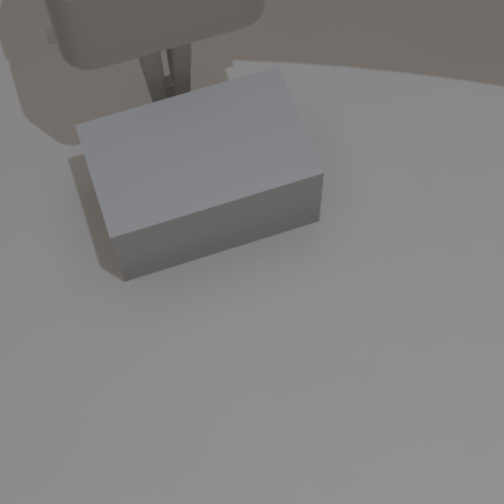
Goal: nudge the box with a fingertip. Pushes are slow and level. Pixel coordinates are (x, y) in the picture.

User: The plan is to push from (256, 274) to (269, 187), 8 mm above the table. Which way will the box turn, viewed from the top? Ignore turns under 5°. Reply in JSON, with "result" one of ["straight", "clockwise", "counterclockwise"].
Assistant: {"result": "counterclockwise"}
